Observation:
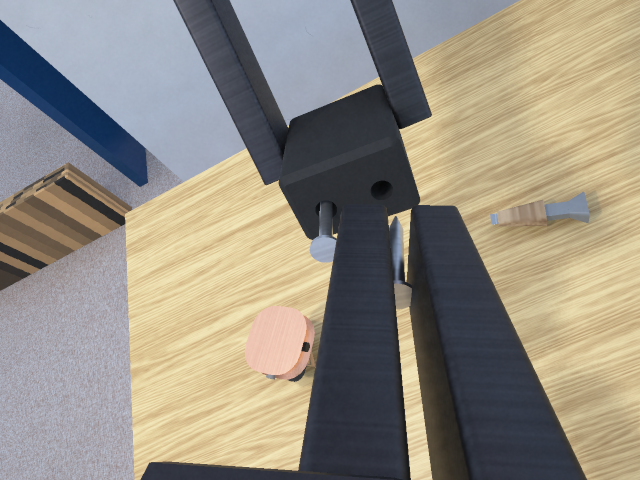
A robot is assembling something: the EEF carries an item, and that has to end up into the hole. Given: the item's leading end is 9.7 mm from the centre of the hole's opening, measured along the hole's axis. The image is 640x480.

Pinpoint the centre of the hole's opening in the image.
(381, 190)

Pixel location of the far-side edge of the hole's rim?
(383, 199)

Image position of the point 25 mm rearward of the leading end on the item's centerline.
(396, 284)

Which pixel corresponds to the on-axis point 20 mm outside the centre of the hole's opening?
(389, 232)

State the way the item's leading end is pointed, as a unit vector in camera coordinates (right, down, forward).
[0.11, -0.65, 0.76]

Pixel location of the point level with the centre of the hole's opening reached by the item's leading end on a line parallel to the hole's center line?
(391, 197)

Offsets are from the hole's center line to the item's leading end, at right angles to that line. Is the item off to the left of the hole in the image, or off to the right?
It's off to the right.

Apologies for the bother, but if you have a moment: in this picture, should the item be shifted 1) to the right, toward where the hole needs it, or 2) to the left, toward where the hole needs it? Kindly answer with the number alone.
2

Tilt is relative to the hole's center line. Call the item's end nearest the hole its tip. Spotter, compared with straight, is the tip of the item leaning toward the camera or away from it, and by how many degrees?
Toward the camera, 3°

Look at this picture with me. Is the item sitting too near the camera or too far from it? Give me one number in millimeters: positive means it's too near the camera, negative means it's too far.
-2.9 mm

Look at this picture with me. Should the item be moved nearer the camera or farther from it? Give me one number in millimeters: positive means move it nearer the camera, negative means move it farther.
+2.9 mm

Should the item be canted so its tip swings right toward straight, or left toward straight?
Left
